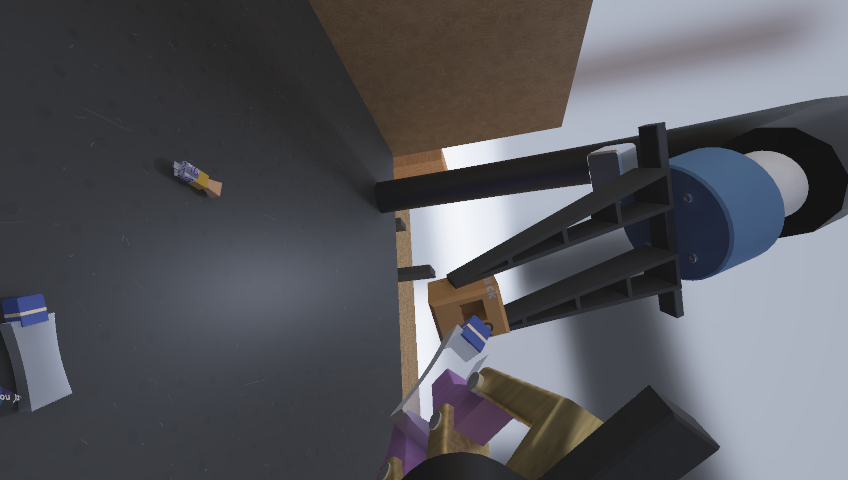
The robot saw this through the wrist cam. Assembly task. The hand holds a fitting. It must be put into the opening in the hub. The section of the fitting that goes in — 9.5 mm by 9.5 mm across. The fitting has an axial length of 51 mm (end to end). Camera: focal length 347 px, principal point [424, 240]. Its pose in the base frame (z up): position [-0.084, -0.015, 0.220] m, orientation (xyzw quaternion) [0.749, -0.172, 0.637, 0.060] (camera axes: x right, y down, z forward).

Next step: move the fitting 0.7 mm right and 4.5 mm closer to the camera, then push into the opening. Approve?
Not yet. That move goes the wrong way. Tilt the fitting's rear end 29° right, pivoting on its tip. Roll it 36° clockwise, as seen from its rear end. Shift the fitting 0.7 mm right and 4.5 mm farther from the camera. Then push it straight in.
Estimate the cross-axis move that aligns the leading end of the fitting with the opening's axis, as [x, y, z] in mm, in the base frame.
[0.0, -4.4, 1.1]
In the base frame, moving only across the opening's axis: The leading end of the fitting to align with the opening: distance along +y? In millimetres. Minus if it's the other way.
-4.4
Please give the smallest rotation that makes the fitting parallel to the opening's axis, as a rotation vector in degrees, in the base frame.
[1, 29, -4]
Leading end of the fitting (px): [476, 327]
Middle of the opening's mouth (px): [473, 312]
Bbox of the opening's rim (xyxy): [459, 299, 487, 325]
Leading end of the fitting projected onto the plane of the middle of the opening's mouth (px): [469, 304]
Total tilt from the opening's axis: 29°
